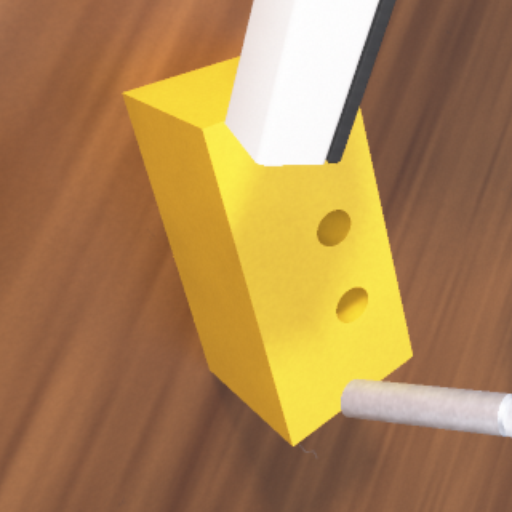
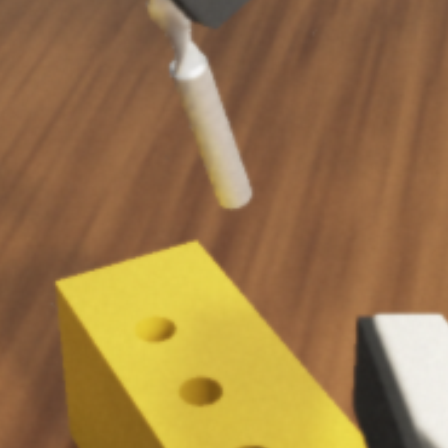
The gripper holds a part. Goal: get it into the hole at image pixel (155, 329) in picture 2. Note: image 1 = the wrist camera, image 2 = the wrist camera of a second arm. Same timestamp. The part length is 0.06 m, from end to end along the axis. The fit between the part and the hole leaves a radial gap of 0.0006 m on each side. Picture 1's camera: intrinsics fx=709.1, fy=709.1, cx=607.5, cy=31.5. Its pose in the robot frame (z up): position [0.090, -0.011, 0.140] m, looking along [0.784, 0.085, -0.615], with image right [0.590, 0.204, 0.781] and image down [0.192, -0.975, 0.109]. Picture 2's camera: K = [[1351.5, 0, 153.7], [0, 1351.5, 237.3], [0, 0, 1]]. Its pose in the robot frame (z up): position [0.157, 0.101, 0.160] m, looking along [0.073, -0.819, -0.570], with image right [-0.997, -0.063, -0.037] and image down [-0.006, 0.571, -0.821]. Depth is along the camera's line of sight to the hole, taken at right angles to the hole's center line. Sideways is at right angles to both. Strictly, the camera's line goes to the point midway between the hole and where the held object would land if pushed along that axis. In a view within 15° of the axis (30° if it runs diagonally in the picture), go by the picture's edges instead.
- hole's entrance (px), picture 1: (352, 304)
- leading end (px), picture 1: (350, 397)
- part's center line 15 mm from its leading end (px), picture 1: (435, 406)
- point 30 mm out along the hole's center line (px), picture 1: (463, 373)
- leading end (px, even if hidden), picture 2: (235, 197)
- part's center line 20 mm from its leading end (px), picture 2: (200, 101)
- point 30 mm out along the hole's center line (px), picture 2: (147, 158)
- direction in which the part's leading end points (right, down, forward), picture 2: [0.27, 0.62, 0.73]
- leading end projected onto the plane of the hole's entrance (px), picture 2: (235, 309)
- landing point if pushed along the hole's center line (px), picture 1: (281, 344)
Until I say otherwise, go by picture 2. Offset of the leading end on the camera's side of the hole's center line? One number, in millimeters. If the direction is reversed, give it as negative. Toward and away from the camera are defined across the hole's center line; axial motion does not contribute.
-4.5
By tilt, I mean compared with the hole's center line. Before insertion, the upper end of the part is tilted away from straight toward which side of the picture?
Left
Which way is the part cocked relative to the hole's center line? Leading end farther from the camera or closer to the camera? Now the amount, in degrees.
15° farther
